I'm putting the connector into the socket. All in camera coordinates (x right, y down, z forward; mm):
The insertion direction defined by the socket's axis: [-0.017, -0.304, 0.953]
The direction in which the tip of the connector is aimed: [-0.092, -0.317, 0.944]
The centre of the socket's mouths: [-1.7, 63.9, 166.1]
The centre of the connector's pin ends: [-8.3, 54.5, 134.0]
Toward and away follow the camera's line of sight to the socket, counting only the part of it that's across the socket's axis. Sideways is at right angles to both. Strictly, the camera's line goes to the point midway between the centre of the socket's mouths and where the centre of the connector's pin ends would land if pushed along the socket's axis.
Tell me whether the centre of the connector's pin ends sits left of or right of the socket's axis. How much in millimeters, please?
7.6 mm left
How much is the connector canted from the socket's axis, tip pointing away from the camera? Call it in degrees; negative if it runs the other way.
-1
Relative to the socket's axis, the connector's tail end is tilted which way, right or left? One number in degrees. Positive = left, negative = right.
-4
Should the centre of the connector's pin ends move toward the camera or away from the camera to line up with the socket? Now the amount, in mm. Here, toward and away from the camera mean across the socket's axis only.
18.5 mm away
